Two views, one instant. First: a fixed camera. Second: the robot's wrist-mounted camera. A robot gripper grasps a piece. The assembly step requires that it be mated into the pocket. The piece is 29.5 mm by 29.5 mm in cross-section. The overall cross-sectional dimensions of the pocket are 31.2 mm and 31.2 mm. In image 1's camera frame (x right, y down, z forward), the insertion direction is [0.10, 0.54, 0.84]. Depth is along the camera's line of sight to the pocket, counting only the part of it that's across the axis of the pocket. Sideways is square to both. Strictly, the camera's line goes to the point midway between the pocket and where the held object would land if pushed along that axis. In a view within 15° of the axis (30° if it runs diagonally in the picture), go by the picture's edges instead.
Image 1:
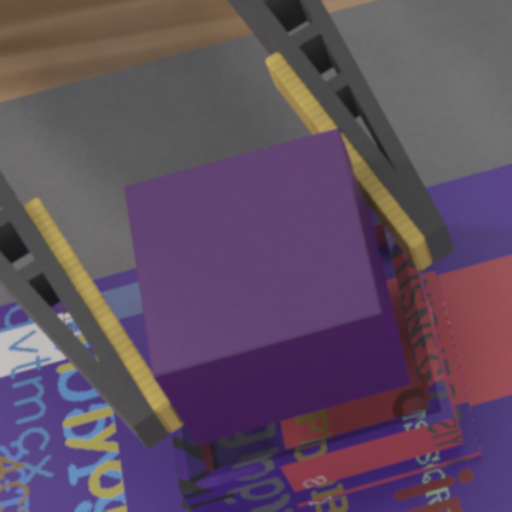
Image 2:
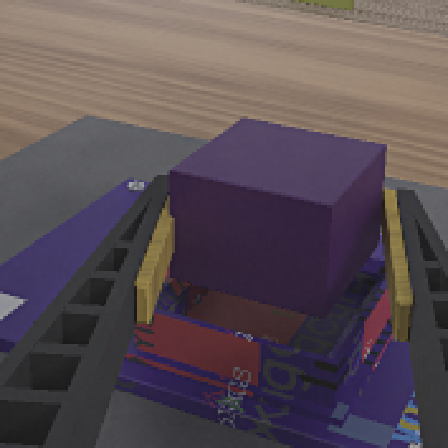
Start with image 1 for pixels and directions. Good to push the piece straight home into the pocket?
Yes. It's lined up and straight, so push it straight in.

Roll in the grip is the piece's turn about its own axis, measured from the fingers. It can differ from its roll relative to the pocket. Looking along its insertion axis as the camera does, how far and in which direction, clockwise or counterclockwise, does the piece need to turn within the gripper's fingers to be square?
It needs to turn 20° counterclockwise in the fingers.

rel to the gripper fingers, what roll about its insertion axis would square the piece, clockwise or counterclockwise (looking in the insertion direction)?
counterclockwise

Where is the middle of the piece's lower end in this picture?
[286, 322]

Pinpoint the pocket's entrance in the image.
[294, 337]

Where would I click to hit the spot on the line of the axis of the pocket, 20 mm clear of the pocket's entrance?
[259, 267]

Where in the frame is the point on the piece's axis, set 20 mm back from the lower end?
[250, 250]

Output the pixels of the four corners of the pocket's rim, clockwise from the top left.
[171, 274], [380, 216], [424, 402], [202, 466]

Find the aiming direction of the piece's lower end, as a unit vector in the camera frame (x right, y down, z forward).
[0.10, 0.53, 0.84]

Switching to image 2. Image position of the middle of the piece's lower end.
[277, 261]

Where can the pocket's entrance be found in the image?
[276, 283]

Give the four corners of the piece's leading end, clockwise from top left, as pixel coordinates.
[168, 278], [239, 213], [378, 245], [324, 320]

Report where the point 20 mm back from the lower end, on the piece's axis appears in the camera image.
[282, 161]

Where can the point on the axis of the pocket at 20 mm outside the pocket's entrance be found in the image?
[280, 185]

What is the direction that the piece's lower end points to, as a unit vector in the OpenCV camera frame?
[-0.04, 0.95, 0.32]

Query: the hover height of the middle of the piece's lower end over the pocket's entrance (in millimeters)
4.6 mm

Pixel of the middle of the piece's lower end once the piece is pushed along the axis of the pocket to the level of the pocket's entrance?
[276, 283]

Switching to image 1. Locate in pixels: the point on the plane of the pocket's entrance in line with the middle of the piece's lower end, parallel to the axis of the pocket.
[294, 337]
